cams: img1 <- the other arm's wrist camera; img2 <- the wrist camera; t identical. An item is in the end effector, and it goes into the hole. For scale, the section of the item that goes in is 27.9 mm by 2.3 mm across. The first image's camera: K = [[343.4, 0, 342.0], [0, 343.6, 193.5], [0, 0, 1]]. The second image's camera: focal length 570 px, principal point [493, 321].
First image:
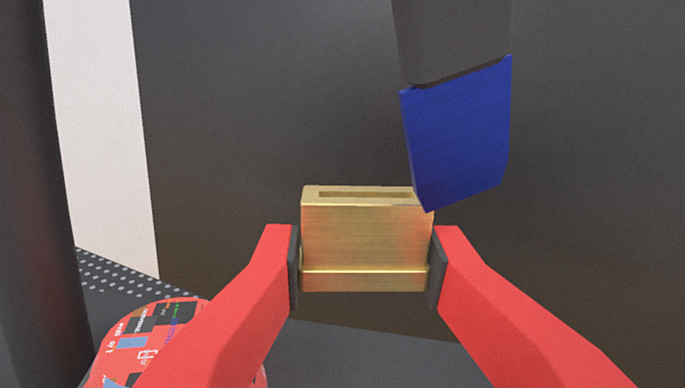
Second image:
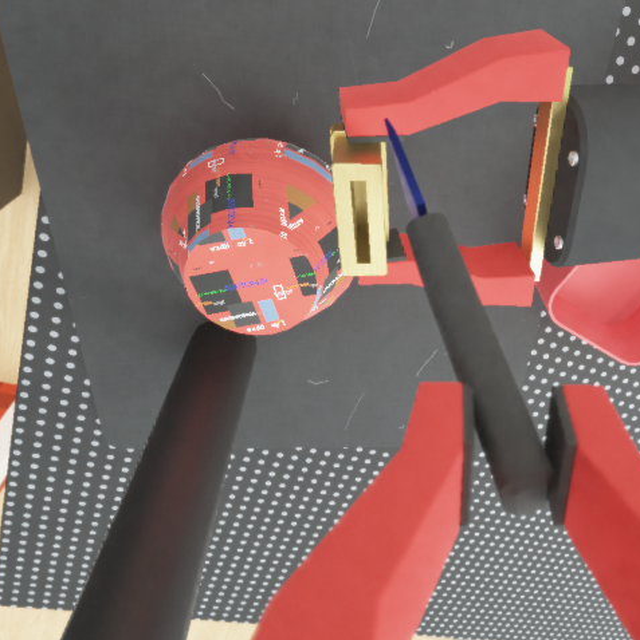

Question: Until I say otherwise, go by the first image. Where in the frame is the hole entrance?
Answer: [366, 194]
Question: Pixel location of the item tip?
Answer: [462, 197]
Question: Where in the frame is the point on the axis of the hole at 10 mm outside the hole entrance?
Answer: [368, 164]
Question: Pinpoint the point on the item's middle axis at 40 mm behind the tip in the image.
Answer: [454, 57]
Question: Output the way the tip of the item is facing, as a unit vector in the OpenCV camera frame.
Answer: [0.24, 0.79, 0.56]
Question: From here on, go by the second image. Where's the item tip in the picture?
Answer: [394, 151]
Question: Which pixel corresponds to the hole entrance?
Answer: [361, 224]
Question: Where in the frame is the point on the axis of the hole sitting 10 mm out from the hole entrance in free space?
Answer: [360, 240]
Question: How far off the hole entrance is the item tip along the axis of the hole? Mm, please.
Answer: 4.0 mm
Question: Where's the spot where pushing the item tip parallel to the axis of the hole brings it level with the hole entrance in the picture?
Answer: [394, 146]
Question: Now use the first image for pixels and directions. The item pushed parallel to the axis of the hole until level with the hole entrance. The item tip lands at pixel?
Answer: [460, 210]
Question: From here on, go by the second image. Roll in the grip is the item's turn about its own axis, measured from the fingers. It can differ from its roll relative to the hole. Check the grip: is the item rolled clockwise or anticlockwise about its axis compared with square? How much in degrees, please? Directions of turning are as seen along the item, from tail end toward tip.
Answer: anticlockwise, 8°
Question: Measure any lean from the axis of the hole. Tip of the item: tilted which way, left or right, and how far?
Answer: 12° to the left
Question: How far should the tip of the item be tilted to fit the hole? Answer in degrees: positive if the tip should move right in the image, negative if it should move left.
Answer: +12°
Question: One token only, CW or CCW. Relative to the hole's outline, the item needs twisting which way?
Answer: CW
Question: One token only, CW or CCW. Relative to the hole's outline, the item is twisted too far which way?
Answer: CCW
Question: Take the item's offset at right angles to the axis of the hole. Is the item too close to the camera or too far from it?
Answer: Too close
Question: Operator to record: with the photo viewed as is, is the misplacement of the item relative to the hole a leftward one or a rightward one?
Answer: Rightward
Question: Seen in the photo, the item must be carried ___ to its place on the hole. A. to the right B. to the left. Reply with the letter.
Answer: B
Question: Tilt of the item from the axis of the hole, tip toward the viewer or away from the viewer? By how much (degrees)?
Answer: toward, 16°
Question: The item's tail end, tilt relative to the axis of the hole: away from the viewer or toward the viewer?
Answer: away
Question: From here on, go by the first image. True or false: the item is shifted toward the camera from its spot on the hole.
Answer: True
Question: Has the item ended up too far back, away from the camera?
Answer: No
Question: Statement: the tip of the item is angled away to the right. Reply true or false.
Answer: true
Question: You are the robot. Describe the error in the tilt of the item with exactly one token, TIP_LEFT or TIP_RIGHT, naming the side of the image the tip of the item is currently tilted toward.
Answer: TIP_RIGHT
